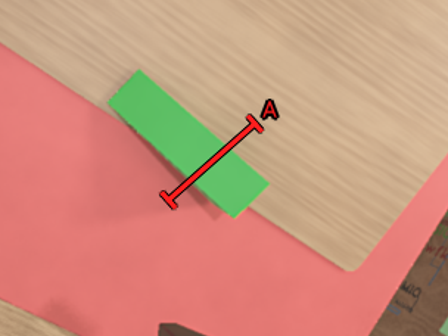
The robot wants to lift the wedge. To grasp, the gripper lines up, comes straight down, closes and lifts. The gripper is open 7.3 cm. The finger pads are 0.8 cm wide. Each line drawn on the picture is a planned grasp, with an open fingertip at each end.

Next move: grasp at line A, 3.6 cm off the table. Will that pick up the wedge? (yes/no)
no
